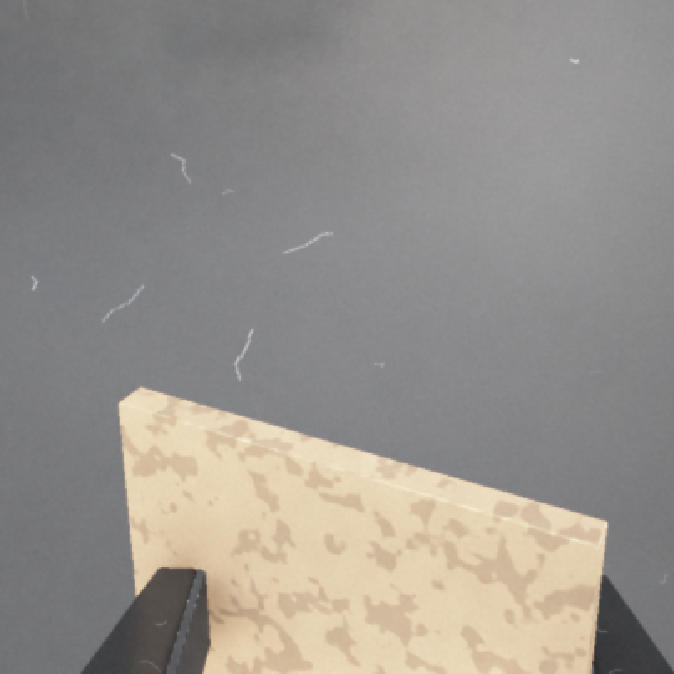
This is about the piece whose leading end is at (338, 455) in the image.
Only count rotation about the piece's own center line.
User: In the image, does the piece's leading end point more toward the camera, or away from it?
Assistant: Toward
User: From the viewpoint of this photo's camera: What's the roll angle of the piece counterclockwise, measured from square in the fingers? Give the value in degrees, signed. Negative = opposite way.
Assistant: -24
